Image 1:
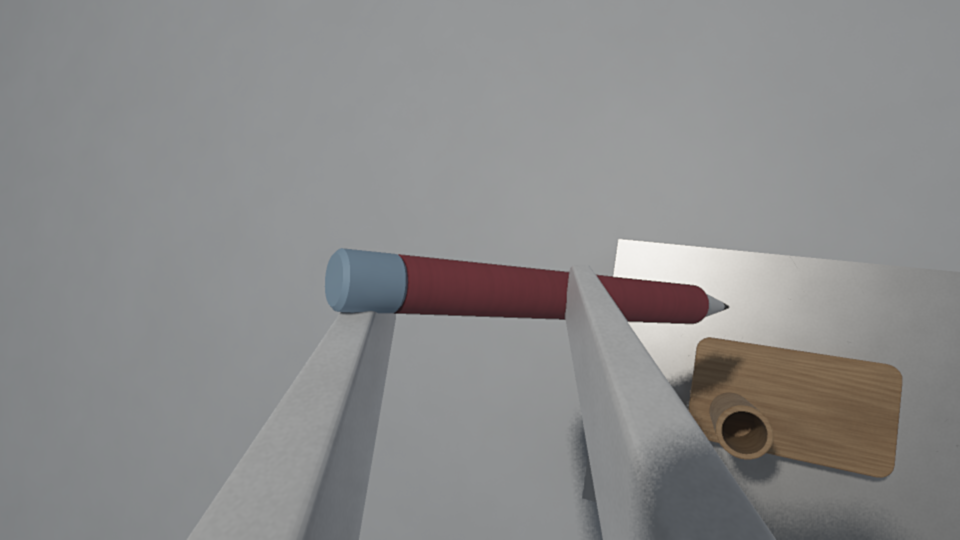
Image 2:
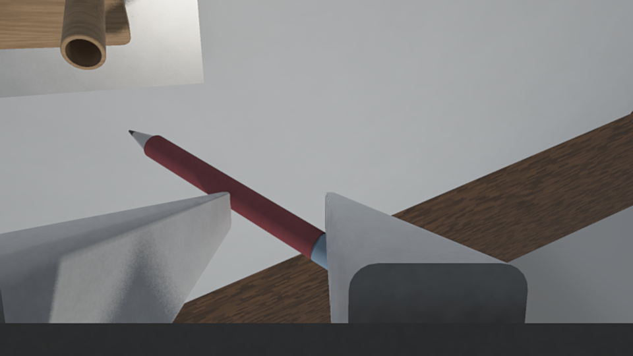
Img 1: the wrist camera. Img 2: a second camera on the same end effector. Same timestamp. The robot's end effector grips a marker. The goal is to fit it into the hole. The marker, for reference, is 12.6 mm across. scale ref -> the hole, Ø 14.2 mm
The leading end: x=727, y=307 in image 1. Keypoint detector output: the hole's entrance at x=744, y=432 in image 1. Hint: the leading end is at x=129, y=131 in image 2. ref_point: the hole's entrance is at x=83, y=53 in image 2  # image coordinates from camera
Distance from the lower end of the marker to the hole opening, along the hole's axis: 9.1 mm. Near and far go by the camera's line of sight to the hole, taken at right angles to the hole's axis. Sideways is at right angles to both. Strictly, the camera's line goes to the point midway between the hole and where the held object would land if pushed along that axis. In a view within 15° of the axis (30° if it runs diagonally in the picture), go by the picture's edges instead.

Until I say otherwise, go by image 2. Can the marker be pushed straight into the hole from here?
No. Tilt the marker's rear end 32° to the left and 15° further from the camera, pivoting on its leading end. Move the marker 18.5 mm to the left and 37.8 mm nearer to the camera. Then guide it straight in.
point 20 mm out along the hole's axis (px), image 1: x=750, y=441
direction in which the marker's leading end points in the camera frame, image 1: [0.83, 0.08, 0.56]
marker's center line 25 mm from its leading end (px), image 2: x=160, y=150
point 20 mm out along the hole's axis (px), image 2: x=82, y=78
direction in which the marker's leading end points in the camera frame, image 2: [-0.83, -0.44, 0.35]
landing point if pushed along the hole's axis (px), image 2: x=128, y=120
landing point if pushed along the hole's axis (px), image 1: x=726, y=308
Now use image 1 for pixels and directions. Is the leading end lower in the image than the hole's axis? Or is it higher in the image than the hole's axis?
higher
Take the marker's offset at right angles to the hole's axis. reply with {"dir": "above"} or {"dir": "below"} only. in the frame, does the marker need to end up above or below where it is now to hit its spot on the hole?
{"dir": "below"}
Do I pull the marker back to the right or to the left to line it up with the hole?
right
